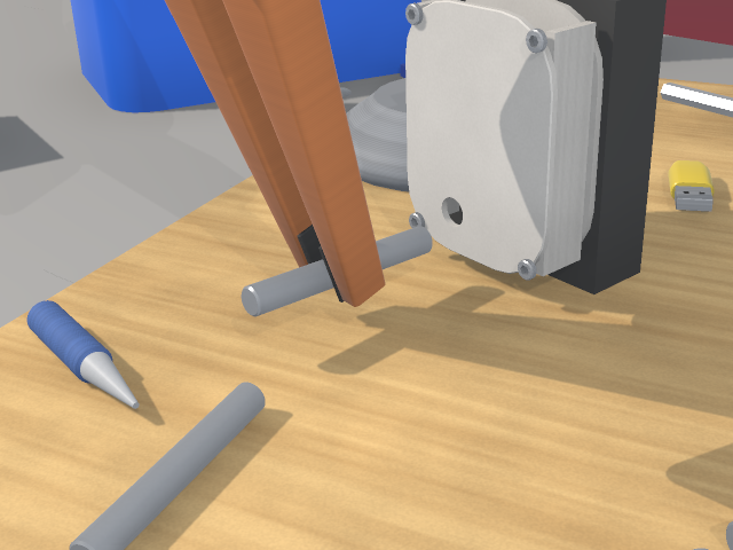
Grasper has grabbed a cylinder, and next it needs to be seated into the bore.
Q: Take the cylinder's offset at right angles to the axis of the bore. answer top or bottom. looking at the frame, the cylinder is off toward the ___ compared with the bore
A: bottom
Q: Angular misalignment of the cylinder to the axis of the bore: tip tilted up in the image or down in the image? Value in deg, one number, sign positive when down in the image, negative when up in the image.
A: +1
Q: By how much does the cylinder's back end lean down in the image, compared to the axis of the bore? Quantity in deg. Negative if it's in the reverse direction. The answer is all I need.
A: -1
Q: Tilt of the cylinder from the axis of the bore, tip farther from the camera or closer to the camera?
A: farther
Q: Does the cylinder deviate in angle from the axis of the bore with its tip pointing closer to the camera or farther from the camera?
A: farther
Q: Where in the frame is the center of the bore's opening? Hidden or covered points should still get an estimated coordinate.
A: [452, 212]
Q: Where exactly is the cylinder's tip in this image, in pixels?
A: [423, 239]
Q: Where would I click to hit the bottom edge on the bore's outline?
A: [457, 226]
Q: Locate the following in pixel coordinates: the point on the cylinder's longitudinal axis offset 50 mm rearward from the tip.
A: [291, 286]
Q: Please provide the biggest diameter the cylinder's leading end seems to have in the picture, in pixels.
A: 24 px
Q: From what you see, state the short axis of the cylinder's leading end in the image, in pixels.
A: 16 px
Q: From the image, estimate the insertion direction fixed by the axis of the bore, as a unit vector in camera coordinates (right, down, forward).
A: [0.77, -0.31, 0.55]
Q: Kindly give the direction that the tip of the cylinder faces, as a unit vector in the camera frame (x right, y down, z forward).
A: [0.75, -0.28, 0.61]
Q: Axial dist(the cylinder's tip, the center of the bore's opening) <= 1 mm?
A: no
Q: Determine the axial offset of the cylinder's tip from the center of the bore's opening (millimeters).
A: 14 mm
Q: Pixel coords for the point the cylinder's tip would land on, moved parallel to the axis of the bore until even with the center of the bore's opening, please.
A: [457, 226]
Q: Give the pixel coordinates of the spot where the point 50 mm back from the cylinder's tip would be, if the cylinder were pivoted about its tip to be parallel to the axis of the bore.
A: [286, 292]
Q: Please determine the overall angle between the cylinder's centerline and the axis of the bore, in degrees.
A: 4°
